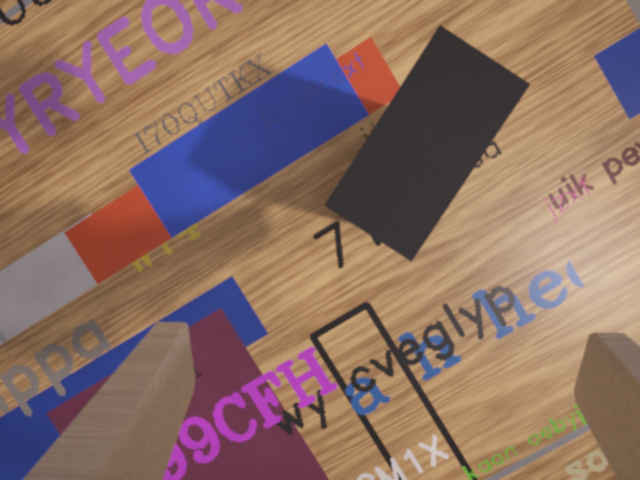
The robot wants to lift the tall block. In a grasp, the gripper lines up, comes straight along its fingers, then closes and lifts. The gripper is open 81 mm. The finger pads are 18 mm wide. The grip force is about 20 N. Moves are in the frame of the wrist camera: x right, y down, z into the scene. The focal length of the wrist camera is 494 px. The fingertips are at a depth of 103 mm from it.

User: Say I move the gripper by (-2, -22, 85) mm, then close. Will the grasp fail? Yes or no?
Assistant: Yes
